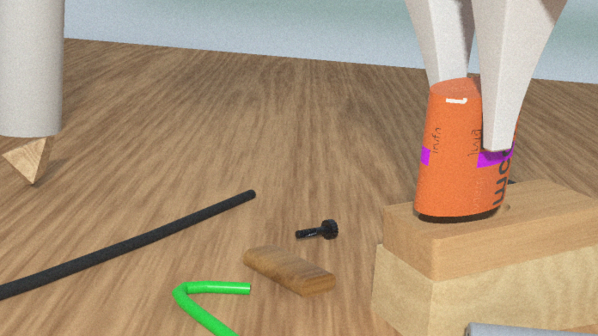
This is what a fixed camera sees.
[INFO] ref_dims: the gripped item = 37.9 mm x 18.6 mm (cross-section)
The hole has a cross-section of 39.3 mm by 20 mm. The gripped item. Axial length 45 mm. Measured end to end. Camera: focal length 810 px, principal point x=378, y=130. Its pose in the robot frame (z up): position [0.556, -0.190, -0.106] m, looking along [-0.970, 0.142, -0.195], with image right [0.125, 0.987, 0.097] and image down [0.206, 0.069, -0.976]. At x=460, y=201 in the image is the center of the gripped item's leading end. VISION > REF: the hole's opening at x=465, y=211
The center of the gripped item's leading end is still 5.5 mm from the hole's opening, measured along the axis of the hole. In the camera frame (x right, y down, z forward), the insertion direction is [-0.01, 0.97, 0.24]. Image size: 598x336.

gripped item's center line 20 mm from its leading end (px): x=468, y=152
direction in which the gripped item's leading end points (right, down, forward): [-0.10, 0.91, 0.40]
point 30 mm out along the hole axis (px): x=468, y=133
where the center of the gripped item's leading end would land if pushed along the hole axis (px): x=459, y=216
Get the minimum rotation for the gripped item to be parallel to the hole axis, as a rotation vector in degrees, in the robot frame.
[4, -10, -1]
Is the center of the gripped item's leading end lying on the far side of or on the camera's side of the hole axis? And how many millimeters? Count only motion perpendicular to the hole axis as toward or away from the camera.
5.0 mm to the camera's side
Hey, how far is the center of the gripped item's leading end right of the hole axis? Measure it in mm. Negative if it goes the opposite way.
-1.9
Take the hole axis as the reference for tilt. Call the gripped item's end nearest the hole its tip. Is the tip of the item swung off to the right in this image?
No.
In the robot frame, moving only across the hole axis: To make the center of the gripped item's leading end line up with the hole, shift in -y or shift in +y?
+y
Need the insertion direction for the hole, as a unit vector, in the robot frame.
[-0.04, 0.09, -1.00]
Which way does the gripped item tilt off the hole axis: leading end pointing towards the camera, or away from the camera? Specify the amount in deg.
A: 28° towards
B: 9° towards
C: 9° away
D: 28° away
C
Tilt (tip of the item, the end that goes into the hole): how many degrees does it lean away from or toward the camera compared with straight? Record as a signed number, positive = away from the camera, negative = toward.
9°
